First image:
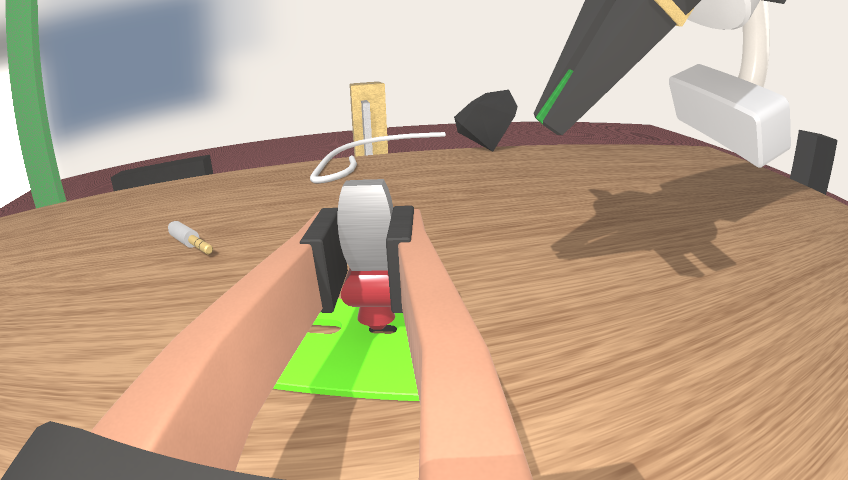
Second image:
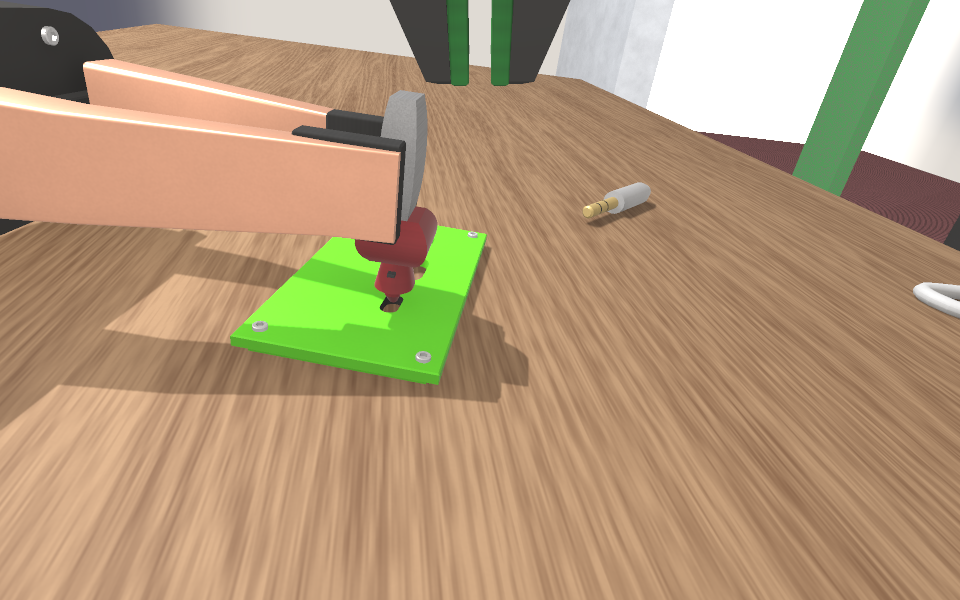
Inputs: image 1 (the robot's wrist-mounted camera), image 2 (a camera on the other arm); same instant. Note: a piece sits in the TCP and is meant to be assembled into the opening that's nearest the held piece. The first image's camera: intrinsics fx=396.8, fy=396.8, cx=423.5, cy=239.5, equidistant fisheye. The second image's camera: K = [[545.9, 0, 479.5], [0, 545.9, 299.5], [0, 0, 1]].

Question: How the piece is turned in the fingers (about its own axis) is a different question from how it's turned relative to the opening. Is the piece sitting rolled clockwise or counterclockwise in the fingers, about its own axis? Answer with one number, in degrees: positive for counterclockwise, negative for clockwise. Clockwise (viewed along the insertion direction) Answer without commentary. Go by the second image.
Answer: 0.0
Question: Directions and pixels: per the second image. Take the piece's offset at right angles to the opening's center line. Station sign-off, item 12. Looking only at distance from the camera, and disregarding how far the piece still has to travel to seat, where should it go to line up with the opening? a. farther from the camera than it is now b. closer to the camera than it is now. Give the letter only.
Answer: b
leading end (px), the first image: (377, 327)
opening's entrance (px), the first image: (382, 329)
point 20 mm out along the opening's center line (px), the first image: (378, 287)
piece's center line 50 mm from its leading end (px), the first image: (365, 211)
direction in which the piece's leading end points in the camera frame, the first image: [0.03, 0.90, 0.43]
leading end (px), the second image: (394, 298)
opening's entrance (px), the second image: (391, 303)
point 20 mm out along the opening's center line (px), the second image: (395, 243)
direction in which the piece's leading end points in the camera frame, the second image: [-0.13, 0.87, 0.47]
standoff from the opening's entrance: 0.7 mm
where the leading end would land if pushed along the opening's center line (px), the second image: (393, 300)
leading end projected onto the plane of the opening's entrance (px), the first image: (377, 328)
